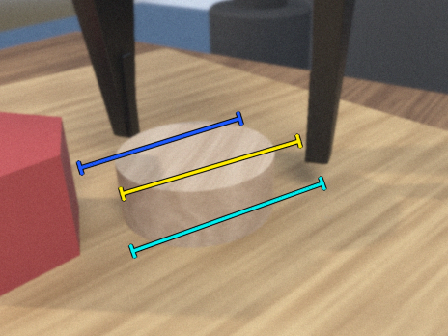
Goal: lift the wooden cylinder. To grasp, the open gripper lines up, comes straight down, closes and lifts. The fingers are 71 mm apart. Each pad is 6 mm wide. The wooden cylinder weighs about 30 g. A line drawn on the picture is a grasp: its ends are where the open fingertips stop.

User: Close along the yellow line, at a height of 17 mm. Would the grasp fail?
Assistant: No
